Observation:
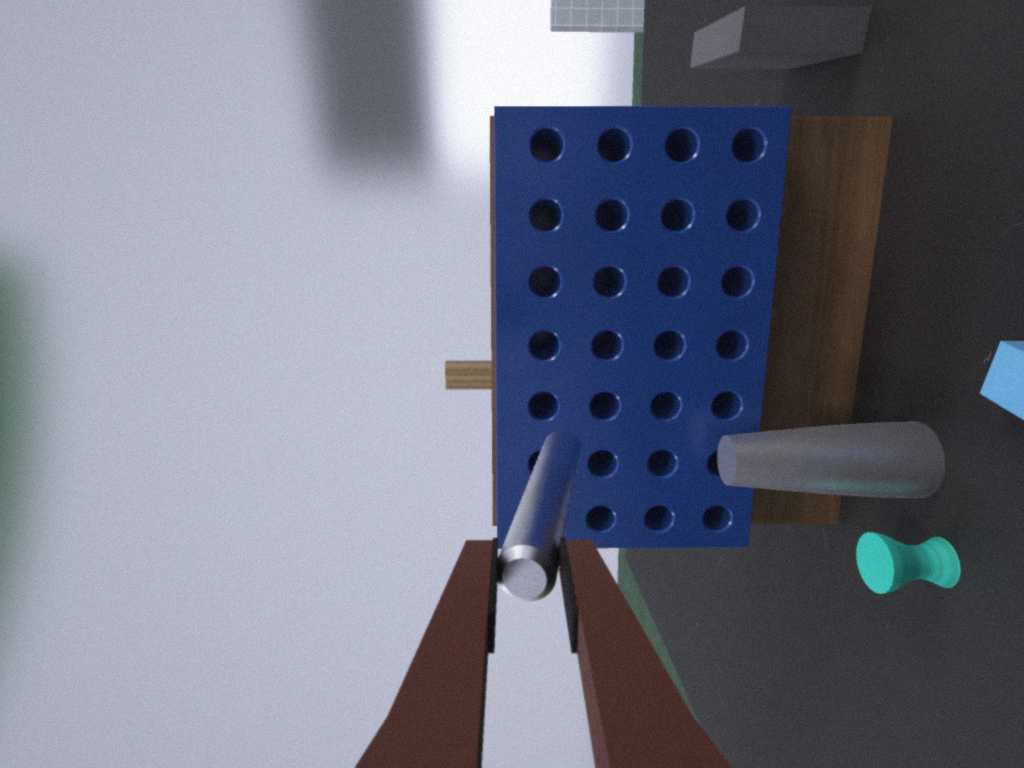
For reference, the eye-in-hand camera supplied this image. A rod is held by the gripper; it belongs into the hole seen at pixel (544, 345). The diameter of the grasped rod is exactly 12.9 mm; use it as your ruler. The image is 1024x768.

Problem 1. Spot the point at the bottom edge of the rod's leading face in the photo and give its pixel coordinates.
x=562, y=459
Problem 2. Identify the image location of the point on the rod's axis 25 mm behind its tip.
x=554, y=474
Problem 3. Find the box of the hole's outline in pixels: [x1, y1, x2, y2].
[530, 331, 559, 360]
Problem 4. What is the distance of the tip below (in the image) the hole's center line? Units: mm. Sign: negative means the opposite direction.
21.5
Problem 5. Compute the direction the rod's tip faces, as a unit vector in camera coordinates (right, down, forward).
[0.18, -0.23, 0.96]
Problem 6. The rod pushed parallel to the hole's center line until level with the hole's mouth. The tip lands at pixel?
x=546, y=390
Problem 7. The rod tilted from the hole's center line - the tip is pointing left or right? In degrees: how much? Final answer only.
right, 11.2 degrees
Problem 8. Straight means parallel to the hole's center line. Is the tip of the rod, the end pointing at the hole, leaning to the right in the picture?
Yes
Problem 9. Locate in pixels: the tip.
x=563, y=446
